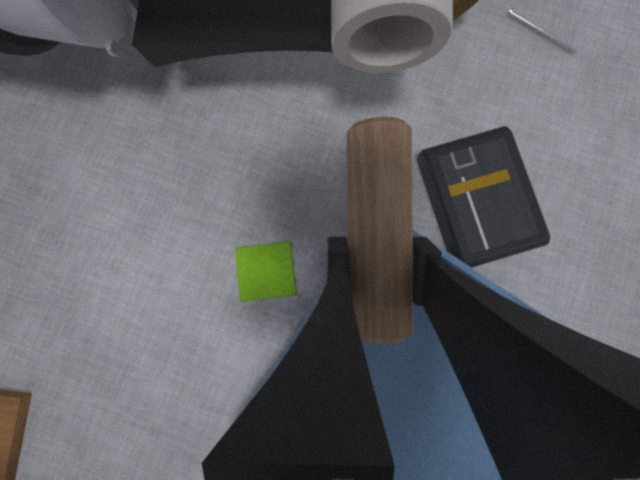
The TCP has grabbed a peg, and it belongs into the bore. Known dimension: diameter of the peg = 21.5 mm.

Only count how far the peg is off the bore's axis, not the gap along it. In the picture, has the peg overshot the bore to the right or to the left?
It has overshot to the left.
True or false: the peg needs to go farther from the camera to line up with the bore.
False
